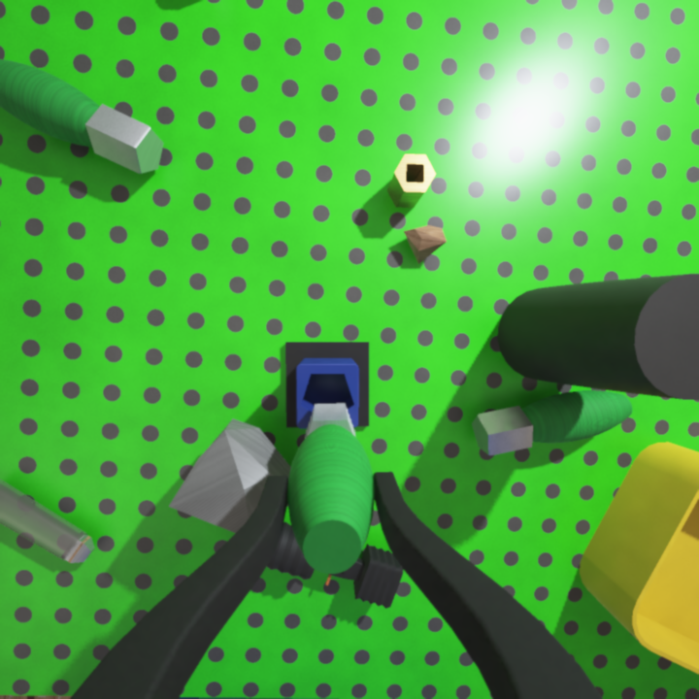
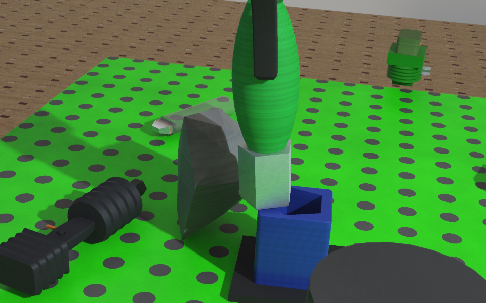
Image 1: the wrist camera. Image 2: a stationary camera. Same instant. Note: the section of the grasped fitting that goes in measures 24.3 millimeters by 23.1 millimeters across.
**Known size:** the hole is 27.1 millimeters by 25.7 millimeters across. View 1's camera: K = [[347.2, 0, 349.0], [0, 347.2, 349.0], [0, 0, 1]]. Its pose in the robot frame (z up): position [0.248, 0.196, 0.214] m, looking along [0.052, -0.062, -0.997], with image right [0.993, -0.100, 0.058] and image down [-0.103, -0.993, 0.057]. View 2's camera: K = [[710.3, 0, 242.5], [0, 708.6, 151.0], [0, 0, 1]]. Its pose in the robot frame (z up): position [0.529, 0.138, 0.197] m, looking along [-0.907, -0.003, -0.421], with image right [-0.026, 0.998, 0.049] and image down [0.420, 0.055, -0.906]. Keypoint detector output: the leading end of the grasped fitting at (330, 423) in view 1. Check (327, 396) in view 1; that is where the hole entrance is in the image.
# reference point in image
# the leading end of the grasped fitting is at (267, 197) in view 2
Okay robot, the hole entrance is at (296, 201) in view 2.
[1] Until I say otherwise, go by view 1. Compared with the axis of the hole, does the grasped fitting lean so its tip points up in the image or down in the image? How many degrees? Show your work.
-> Tip at (330, 423)
50 mm back along its center line: (331, 470)
If it were straight, that would be at (330, 460)
The difference has a component of 10.1 px down in the image
At about 2.73 px/mm, that's 10.1 / 2.73 = 3.7 mm
Its tail end leans asin(3.7 / 50) = 4° that way, so its tip points up in the image
Answer: up, 4°
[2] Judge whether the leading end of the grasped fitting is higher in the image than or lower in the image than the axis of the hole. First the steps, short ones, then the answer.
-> Tip at (330, 423), hole at (327, 396)
Gap along the axis ≈ 1.0 mm
Pushed straight in, it lands at (330, 422)
Its miss has a component of 26.1 px down in the image
Scale that way ≈ 1.96 px/mm
Offset = 26.1 / 1.96 = 13.3 mm
Answer: lower
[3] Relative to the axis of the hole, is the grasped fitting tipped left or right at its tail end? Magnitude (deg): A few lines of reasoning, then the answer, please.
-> Tip at (330, 423)
50 mm back along its center line: (331, 470)
If it were straight, that would be at (330, 460)
The difference has a component of 0.3 px right
At about 2.79 px/mm, that's 0.3 / 2.79 = 0.1 mm
Its tail end leans asin(0.1 / 50) = 0° that way
Answer: 0°
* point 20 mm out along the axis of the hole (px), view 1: (327, 405)
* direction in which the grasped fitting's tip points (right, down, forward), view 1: [-0.06, -0.13, 0.99]
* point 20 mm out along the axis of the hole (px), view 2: (299, 162)
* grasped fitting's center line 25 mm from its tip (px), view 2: (266, 147)
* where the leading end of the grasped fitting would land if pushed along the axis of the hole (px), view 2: (267, 199)
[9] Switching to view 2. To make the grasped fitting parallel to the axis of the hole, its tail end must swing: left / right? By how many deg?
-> right, 4°
